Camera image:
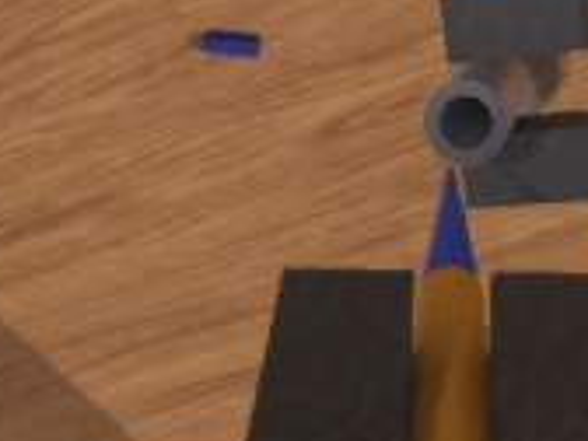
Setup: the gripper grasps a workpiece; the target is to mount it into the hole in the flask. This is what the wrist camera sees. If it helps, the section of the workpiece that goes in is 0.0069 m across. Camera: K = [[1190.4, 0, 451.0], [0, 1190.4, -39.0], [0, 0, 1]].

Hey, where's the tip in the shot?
(450, 172)

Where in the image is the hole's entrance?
(465, 122)

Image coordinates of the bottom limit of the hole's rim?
(465, 150)

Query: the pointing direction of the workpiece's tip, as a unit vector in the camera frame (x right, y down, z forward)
[0.00, -0.17, 0.99]

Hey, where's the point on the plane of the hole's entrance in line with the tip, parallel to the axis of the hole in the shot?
(458, 161)

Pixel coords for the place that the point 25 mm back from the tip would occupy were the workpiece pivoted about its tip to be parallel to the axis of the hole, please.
(422, 215)

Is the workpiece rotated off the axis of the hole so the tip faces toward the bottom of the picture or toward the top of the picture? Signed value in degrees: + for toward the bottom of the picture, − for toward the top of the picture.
-8

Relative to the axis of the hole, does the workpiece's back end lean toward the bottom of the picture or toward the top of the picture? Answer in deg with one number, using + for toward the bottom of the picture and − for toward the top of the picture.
8

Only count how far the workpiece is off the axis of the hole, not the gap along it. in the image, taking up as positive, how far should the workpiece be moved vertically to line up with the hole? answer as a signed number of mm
+5.9 mm

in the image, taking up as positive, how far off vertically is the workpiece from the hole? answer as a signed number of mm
-5.9 mm

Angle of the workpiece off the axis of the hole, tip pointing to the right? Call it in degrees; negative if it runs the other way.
-8

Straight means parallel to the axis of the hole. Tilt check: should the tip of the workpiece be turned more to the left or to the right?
right
